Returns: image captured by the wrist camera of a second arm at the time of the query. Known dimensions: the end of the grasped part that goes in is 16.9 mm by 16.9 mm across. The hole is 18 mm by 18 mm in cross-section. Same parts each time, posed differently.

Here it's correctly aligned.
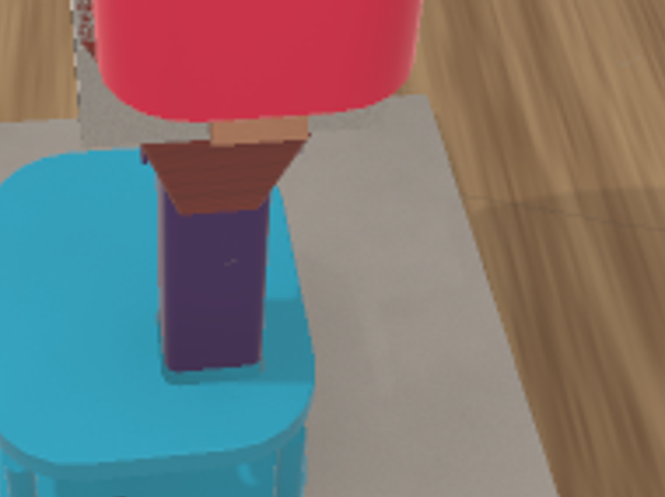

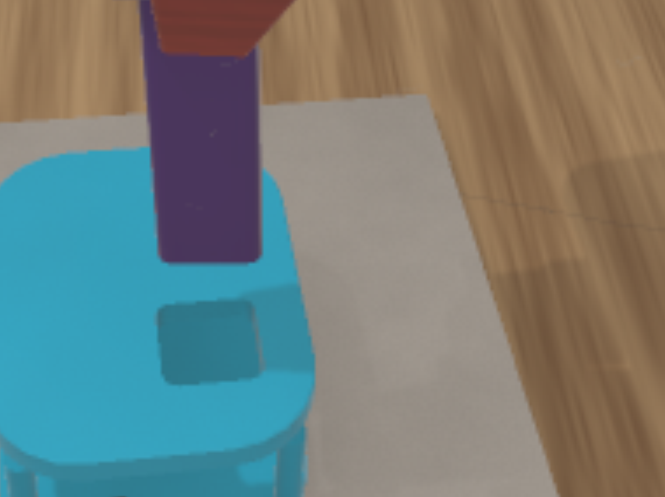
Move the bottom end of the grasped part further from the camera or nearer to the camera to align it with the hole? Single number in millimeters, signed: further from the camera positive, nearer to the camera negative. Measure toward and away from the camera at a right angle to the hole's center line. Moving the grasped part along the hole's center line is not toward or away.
-1.7
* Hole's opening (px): (209, 340)
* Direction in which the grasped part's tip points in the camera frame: [0.02, 0.80, 0.60]
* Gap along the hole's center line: 27.9 mm

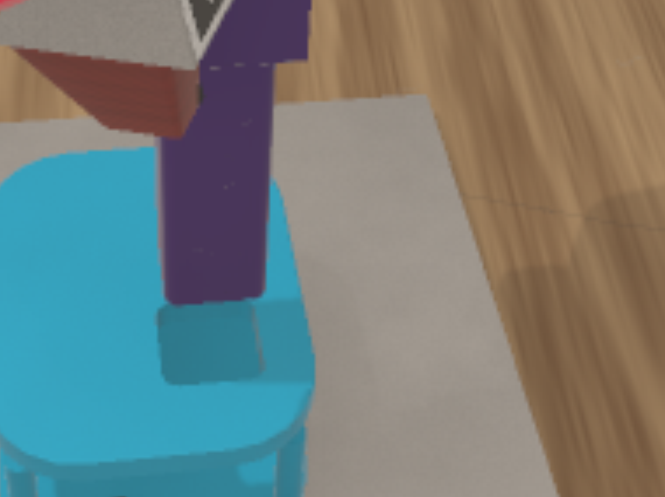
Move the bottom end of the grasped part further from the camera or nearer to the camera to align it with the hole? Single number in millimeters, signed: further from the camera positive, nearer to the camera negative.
0.0
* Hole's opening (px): (209, 340)
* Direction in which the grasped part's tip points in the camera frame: [-0.03, 0.76, 0.65]
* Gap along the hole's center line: 20.9 mm

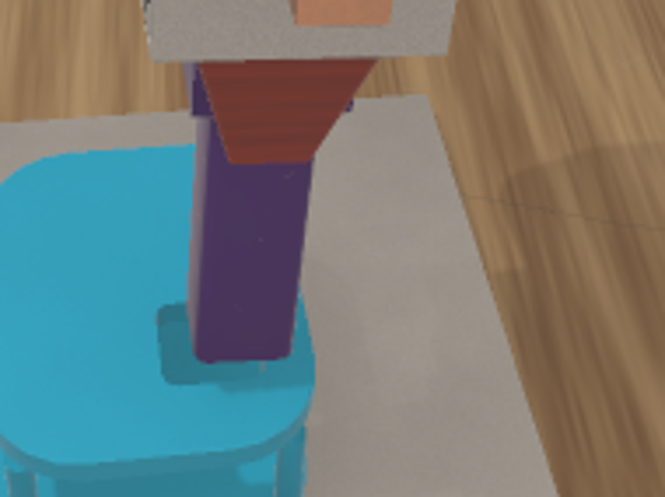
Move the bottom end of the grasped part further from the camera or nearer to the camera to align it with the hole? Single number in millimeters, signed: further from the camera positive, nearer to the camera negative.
2.0
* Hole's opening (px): (209, 340)
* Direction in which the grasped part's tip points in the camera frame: [-0.07, 0.82, 0.56]
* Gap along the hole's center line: 7.0 mm

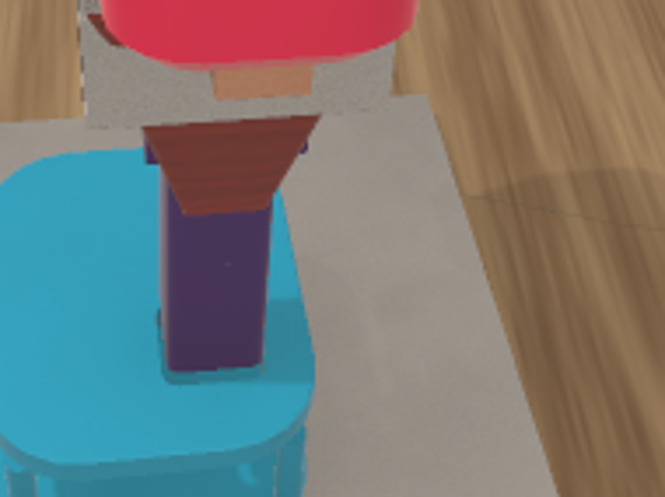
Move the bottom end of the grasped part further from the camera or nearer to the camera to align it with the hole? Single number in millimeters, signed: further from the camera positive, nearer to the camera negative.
0.0
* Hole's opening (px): (209, 340)
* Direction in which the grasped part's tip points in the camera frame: [-0.04, 0.76, 0.65]
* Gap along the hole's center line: 2.7 mm

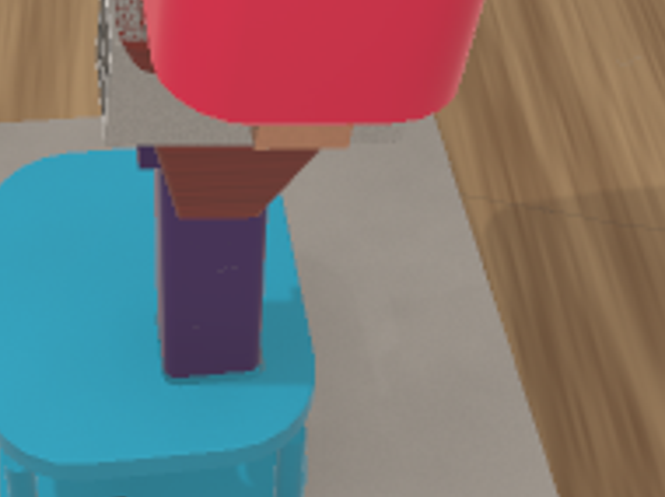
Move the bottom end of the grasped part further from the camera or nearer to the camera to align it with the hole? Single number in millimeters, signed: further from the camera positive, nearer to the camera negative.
0.5
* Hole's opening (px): (209, 340)
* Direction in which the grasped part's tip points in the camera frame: [-0.03, 0.76, 0.65]
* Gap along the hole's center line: 2.1 mm

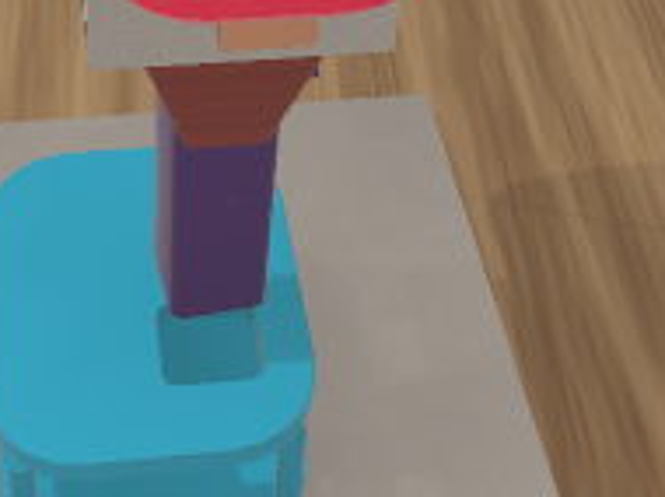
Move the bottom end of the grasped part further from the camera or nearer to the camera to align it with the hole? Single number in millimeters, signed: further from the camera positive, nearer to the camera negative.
-4.9
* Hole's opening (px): (209, 340)
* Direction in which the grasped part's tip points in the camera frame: [-0.05, 0.76, 0.65]
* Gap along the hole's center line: 12.0 mm

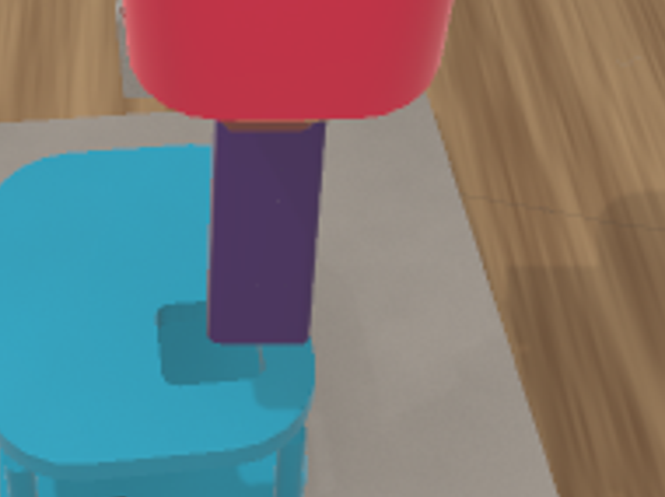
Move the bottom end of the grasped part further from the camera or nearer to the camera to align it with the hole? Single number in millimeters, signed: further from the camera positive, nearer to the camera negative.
5.7
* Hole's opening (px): (209, 340)
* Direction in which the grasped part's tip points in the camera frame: [-0.05, 0.89, 0.45]
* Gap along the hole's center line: 15.3 mm
